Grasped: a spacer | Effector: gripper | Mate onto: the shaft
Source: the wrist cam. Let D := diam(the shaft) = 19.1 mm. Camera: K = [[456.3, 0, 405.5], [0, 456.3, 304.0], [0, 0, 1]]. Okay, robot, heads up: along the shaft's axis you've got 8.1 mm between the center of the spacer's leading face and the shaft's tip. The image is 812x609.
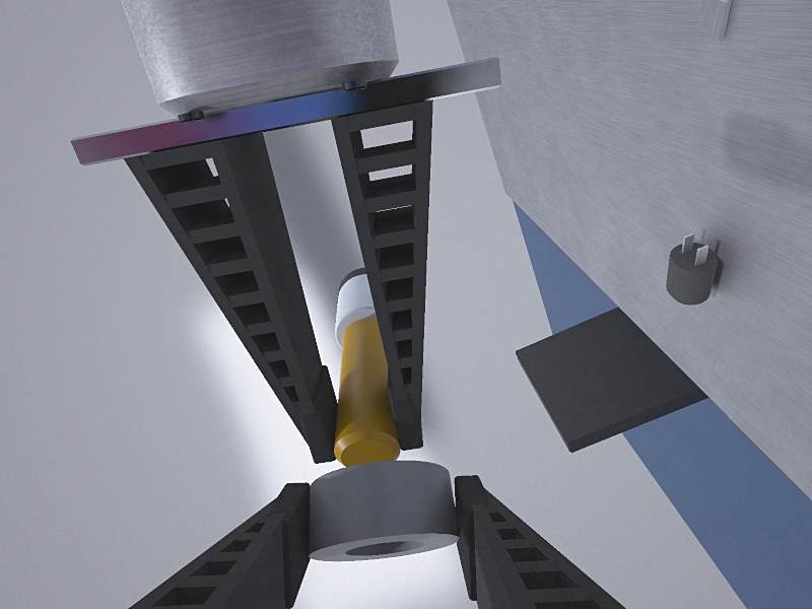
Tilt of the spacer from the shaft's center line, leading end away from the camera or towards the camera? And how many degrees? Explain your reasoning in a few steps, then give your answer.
If it were straight, the spacer would be seen about 57° from end-on
It's seen about 76° from end-on
Its back end leans 76 - 57 = 19° away from the camera, so its leading end points towards the camera
So: towards, 19°
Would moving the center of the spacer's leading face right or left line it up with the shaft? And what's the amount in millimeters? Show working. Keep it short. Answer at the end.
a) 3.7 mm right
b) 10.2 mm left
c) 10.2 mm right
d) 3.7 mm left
Leading end at (380, 481), shaft at (367, 457)
Gap along the axis ≈ 8.1 mm
Pushed straight on, it lands at (380, 456)
Its miss has a component of 12.9 px right
Scale that way ≈ 3.51 px/mm
Offset = 12.9 / 3.51 = 3.7 mm
So: d
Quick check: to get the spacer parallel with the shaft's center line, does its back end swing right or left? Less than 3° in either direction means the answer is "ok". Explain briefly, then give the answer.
Leading end at (380, 481)
10 mm back along its center line: (383, 521)
If it were straight, that would be at (381, 517)
The difference has a component of 2.6 px right
At about 3.91 px/mm, that's 2.6 / 3.91 = 0.7 mm
Its back end leans asin(0.7 / 10) = 4° that way, so its leading end points left
So: left
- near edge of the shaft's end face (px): (367, 440)
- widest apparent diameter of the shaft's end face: 53 px
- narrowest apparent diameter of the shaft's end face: 32 px
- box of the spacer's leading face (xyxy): [310, 459, 449, 499]
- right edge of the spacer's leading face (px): (448, 475)
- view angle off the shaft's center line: 54°
